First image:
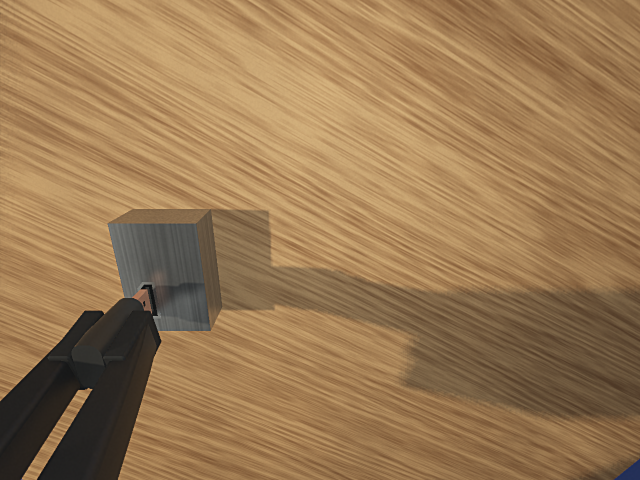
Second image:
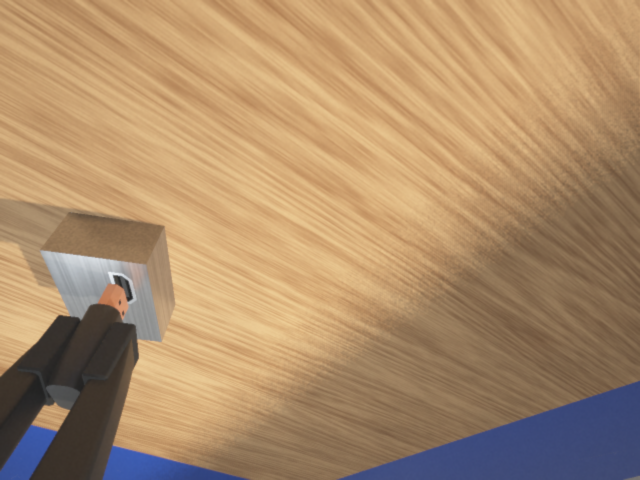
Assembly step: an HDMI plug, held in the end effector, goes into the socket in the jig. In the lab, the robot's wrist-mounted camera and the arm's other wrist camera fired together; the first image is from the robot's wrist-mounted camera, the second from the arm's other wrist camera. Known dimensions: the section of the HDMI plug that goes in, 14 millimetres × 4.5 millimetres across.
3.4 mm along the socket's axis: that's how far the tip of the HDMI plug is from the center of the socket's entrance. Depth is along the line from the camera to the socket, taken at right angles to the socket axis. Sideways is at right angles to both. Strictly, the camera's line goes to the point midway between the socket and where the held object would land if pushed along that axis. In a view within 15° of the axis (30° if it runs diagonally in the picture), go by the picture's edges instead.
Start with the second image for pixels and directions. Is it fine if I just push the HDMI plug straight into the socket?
Yes. It's lined up and straight, so push it straight in.
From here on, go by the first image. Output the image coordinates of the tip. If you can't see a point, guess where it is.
(145, 304)
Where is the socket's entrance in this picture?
(148, 300)
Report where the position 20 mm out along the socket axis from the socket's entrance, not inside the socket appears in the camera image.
(122, 330)
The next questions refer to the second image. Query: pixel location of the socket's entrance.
(123, 288)
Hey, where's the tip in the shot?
(119, 296)
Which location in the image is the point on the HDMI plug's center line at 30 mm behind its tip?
(77, 381)
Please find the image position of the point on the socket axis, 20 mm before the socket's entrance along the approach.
(98, 340)
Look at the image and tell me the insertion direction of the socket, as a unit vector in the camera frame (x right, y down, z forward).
[0.03, -0.69, 0.72]
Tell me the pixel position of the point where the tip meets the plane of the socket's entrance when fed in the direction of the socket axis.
(123, 289)
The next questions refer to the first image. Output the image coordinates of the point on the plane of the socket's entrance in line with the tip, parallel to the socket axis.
(148, 300)
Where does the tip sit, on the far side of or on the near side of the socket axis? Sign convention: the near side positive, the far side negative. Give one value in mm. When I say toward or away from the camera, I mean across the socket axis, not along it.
0.1
